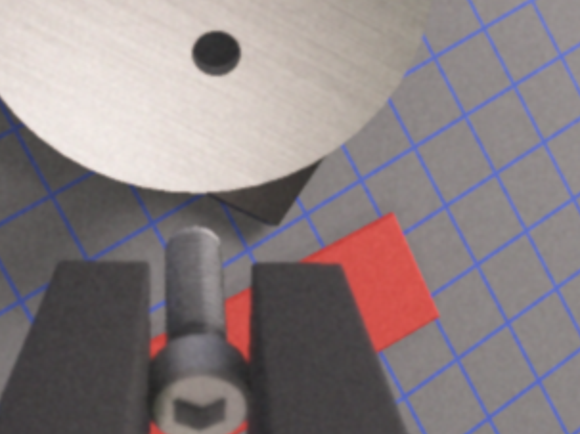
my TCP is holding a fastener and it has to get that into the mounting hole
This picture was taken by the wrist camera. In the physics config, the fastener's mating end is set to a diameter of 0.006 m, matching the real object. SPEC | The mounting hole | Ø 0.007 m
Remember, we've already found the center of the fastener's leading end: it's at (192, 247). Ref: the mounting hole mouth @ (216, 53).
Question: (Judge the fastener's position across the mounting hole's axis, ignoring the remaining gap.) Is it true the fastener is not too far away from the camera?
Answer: No
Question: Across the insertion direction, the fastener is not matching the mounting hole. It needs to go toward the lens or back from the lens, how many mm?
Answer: Toward the lens, 4.0 mm.
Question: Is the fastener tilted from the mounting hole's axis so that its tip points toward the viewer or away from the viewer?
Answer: toward
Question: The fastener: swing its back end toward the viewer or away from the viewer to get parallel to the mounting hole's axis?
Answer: toward
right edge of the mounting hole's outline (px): (241, 53)
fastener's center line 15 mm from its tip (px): (197, 348)
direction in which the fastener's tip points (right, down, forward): [-0.07, -0.52, 0.85]
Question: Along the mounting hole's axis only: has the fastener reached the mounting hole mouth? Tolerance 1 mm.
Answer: no
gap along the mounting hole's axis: 45.3 mm
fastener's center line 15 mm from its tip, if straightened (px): (192, 332)
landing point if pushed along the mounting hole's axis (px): (193, 80)
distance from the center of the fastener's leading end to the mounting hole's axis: 5.2 mm
